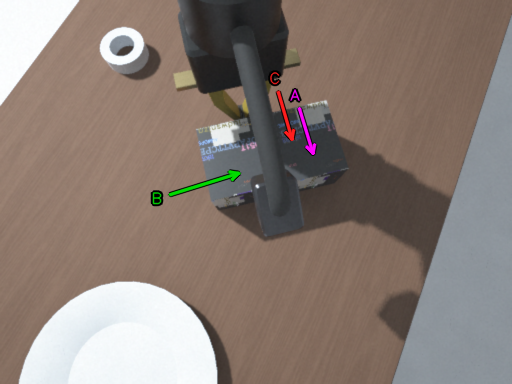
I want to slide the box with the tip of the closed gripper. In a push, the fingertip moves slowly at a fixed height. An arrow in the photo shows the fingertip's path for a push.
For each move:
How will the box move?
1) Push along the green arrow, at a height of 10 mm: It slides along with almost no turn.
